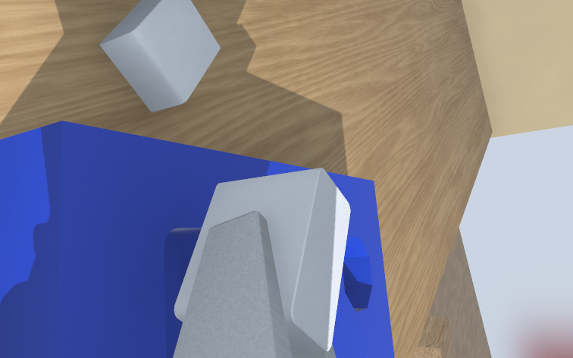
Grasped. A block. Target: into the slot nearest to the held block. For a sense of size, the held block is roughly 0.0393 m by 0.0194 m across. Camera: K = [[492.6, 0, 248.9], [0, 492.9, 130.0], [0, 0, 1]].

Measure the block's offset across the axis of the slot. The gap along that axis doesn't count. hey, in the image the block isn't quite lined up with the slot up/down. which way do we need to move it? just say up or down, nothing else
down
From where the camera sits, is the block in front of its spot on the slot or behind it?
in front
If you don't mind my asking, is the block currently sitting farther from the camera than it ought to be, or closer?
closer
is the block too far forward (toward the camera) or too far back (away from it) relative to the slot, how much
too far forward, 10 mm
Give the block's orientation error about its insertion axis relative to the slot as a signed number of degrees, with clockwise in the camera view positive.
31°
